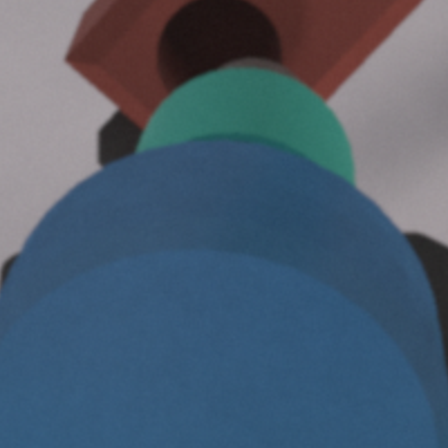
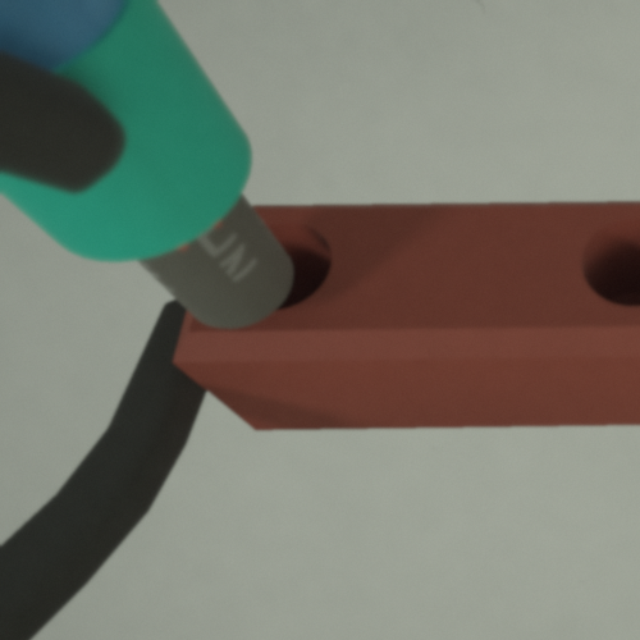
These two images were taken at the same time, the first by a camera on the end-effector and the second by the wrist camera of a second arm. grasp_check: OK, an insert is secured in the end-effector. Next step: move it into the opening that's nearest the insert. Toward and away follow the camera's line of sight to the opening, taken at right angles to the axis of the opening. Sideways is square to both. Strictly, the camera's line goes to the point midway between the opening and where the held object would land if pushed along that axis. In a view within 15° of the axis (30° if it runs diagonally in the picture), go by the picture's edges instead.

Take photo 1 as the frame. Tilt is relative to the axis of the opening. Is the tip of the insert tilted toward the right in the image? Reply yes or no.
yes
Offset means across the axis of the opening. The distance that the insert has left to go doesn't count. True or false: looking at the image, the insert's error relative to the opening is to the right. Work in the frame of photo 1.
True
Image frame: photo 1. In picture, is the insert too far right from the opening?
Yes
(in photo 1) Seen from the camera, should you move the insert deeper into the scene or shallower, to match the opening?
Shallower
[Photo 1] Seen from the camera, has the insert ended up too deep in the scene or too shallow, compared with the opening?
Too deep
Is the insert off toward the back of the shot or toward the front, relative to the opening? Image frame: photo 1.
Toward the back
